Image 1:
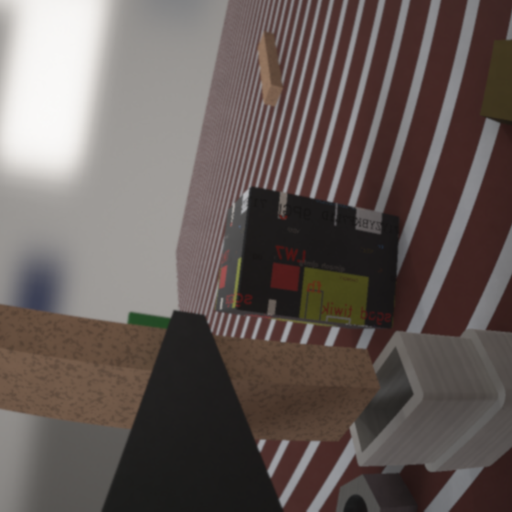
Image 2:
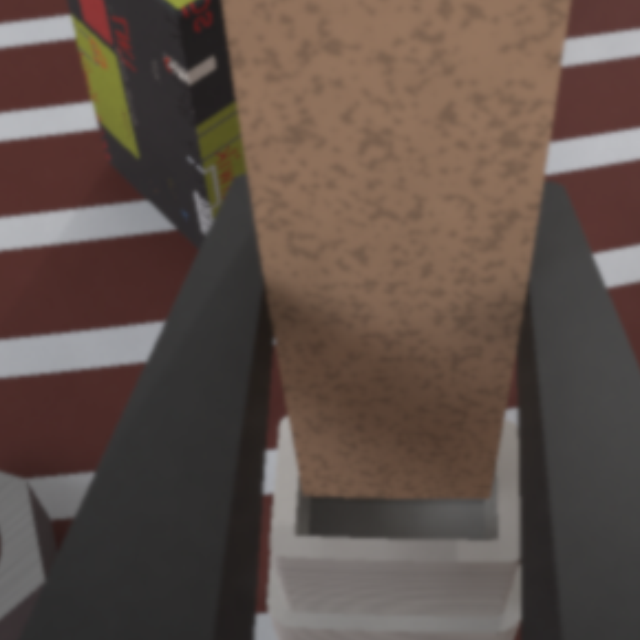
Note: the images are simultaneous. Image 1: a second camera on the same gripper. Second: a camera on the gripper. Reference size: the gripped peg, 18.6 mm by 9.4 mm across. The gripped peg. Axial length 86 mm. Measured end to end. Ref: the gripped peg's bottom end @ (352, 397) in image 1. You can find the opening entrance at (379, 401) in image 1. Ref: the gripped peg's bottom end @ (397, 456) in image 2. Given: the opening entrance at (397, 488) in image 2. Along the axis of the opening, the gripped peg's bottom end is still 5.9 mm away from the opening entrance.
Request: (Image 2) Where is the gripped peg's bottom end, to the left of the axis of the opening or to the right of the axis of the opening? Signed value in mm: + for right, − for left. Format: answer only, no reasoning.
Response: -0.1
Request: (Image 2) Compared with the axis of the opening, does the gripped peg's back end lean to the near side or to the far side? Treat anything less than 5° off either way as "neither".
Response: neither
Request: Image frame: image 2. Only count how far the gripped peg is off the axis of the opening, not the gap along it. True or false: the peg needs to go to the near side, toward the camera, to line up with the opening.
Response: True
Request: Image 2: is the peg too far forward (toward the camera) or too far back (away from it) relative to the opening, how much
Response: too far back, 1.0 mm
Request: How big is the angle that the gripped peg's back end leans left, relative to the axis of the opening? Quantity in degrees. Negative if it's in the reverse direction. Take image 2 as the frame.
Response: 0
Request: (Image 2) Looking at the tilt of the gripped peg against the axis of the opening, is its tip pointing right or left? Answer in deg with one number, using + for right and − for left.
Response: 0
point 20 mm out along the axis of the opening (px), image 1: (288, 396)
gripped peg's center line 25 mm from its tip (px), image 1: (231, 390)
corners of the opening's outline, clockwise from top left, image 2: (301, 435), (495, 439), (498, 540), (294, 535)
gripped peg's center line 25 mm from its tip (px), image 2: (397, 334)
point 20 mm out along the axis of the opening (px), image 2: (399, 401)
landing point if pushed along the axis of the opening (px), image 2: (396, 479)
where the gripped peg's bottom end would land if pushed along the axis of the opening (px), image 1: (377, 398)
